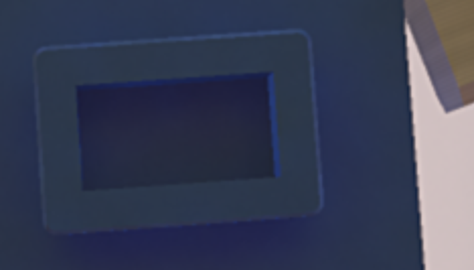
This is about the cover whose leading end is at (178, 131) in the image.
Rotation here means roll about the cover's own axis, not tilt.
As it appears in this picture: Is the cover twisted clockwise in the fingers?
Yes

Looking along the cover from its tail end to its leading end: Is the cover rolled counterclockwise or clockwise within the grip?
Counterclockwise

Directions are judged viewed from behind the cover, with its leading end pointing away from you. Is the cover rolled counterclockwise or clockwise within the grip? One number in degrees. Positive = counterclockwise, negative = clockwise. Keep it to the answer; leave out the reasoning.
17

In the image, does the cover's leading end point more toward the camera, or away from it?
Toward
